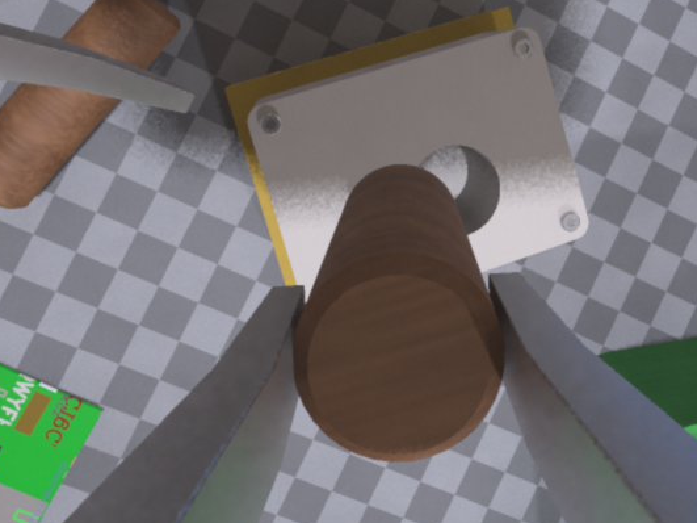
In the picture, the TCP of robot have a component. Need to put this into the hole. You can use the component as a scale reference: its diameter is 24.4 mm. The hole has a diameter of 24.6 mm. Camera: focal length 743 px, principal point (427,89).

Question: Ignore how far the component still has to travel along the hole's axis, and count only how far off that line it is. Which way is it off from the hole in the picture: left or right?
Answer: Left
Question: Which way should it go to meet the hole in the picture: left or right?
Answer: Right
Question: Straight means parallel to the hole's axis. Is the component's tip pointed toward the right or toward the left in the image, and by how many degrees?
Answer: Toward the right, 9°
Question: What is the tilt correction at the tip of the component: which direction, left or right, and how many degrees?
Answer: Left, 9°
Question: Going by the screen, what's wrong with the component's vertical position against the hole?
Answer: It's high
